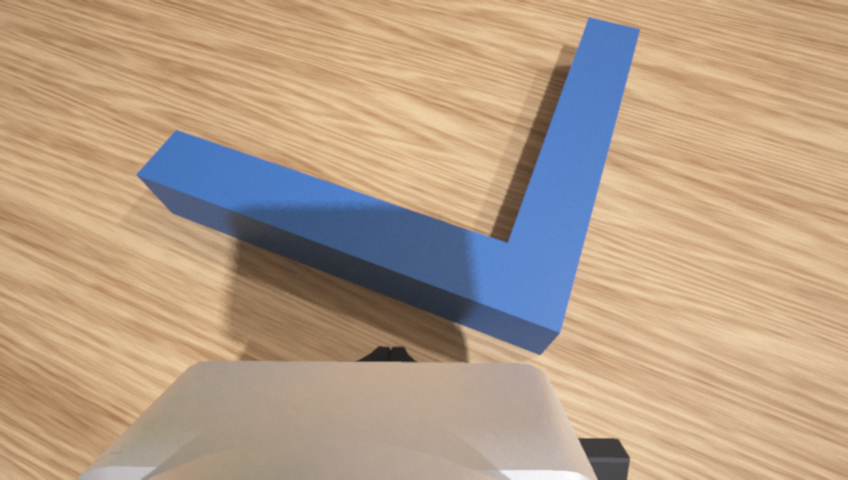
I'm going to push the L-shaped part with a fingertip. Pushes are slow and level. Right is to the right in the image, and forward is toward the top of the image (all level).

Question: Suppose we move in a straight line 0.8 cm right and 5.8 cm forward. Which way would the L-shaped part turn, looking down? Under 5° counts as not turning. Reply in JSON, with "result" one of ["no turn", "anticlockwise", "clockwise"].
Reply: {"result": "clockwise"}
